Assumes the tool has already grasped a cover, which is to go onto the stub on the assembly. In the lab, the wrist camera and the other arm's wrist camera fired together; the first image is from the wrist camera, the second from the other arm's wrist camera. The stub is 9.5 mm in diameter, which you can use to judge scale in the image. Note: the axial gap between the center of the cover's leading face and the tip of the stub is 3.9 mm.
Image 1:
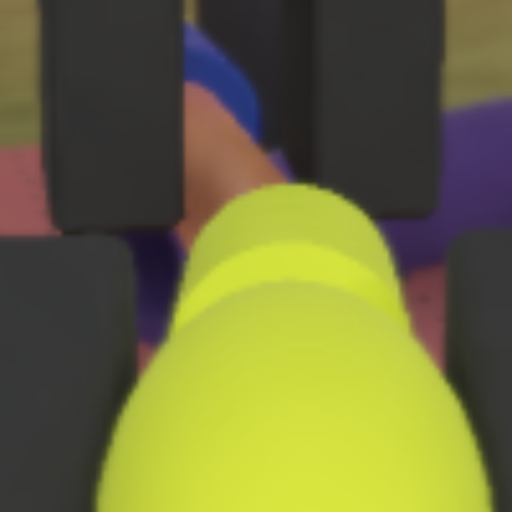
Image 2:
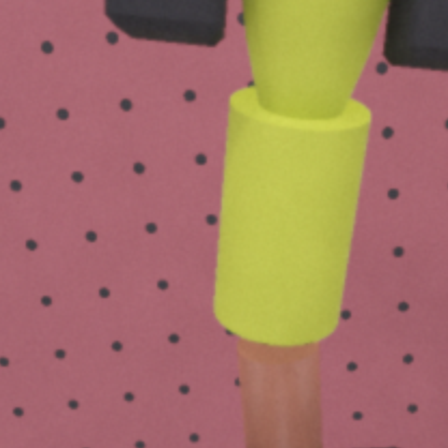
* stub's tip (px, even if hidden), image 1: [280, 278]
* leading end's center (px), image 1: [289, 288]
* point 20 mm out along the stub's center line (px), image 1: [331, 354]
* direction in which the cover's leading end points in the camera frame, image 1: [0.03, -0.05, 1.00]
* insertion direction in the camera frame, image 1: [-0.13, -0.10, 0.99]
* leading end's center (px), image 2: [276, 314]
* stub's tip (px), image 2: [277, 343]
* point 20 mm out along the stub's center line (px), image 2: [268, 177]
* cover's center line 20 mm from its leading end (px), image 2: [296, 144]
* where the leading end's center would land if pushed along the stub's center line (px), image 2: [277, 344]
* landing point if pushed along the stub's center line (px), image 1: [280, 275]

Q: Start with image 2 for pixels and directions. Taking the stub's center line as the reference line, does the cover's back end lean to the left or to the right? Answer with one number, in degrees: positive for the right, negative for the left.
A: 9

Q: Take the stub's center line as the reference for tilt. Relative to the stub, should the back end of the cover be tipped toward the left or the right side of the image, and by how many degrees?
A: Toward the left side, 9 degrees

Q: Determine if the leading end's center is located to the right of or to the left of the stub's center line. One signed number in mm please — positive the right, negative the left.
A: 0.0

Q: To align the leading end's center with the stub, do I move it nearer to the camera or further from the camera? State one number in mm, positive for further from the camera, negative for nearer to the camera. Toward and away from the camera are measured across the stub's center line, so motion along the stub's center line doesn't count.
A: 0.2

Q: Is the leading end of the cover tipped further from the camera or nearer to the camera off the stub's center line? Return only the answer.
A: further

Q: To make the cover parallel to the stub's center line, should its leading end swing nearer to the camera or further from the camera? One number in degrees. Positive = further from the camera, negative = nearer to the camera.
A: -3
